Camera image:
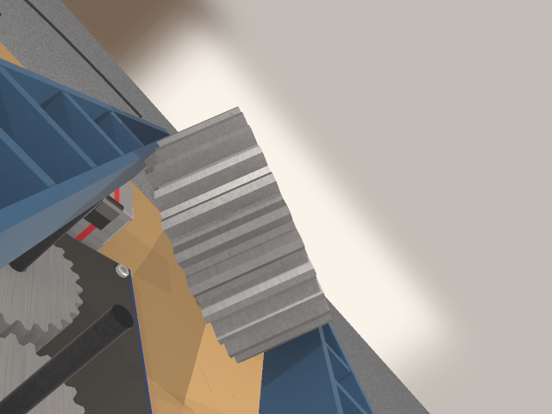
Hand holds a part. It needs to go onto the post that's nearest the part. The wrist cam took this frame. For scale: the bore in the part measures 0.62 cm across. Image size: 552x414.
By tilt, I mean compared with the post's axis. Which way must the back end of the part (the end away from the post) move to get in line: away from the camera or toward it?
Toward it

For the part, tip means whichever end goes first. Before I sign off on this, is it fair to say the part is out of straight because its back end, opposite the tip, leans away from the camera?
Yes

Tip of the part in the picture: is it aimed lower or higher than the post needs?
higher

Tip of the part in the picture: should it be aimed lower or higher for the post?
lower

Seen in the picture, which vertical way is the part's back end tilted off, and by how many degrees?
Down, 16°

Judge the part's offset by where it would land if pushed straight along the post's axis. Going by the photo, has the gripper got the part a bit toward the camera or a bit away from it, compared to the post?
A bit away from the camera, 2.6 mm.

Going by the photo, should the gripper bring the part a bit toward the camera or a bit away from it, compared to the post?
A bit toward the camera, 2.6 mm.

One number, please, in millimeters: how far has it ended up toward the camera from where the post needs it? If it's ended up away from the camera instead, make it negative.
-2.6 mm
